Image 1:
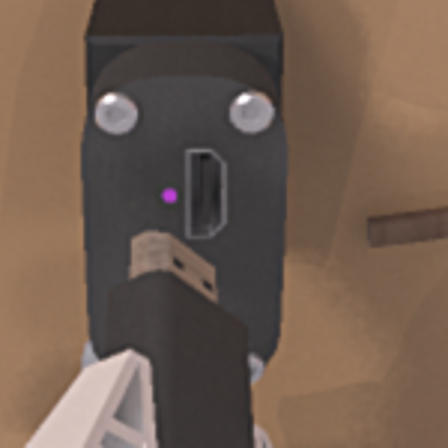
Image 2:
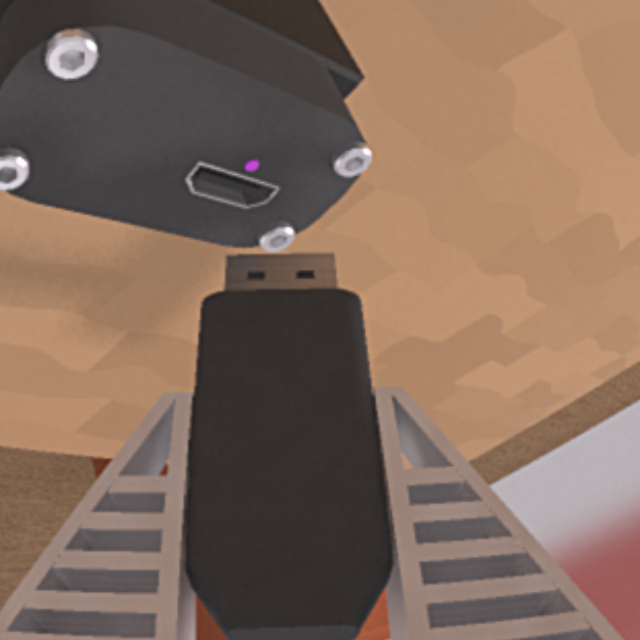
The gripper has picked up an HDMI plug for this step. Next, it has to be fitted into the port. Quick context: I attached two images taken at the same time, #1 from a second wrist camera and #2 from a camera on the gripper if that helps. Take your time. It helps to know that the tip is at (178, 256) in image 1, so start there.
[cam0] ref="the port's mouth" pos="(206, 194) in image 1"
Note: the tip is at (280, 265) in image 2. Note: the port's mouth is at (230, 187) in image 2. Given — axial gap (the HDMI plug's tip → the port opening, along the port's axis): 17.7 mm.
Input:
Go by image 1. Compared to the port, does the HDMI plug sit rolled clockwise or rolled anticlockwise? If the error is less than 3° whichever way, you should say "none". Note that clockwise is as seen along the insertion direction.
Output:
Anticlockwise

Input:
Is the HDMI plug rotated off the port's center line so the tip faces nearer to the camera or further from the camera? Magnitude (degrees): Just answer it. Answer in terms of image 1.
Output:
20.1° nearer

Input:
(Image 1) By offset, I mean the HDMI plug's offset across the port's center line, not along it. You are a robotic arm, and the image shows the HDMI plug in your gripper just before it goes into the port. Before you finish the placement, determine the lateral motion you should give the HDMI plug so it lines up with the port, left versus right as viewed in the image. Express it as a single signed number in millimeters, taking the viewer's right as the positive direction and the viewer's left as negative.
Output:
+4 mm

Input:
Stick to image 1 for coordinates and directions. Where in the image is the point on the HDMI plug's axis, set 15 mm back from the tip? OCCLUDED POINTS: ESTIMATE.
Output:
(179, 348)

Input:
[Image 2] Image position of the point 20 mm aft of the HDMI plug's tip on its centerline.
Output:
(283, 386)

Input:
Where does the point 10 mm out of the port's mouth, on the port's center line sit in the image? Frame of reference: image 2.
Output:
(248, 238)

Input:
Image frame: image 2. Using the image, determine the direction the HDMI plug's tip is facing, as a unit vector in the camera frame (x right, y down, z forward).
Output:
[-0.08, -0.75, 0.66]

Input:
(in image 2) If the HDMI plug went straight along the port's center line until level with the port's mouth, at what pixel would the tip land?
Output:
(245, 170)

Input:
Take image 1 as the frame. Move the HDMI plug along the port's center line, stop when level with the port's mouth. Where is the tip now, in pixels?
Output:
(179, 194)

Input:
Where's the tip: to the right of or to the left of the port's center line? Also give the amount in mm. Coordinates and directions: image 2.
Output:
3 mm right
